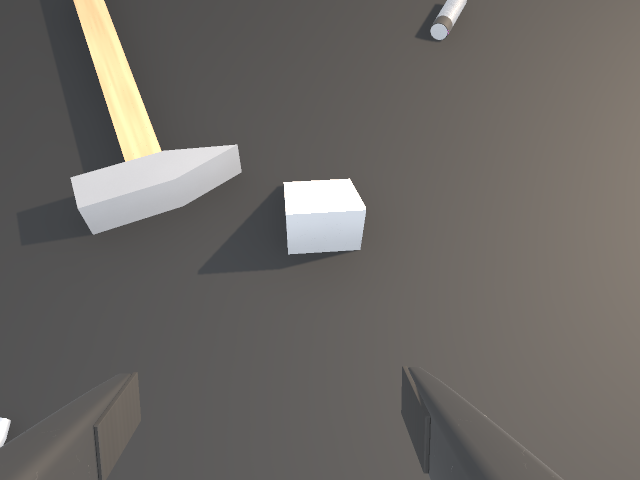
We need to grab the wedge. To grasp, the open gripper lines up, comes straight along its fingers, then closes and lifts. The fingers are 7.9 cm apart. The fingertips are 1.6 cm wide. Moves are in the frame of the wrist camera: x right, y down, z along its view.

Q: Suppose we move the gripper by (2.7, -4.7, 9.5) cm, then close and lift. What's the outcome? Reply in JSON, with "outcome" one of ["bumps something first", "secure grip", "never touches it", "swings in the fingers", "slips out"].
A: {"outcome": "never touches it"}

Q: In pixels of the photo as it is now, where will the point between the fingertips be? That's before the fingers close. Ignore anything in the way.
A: (344, 239)

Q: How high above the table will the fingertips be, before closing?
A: 2.8 cm

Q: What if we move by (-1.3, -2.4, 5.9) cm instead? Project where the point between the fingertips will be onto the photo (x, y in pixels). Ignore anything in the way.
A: (253, 293)

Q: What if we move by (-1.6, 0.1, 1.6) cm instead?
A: (227, 381)

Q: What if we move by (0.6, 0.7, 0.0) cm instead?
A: (289, 415)

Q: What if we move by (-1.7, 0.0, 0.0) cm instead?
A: (216, 393)

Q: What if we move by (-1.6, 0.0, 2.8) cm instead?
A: (233, 369)

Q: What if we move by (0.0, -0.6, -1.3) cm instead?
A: (267, 384)
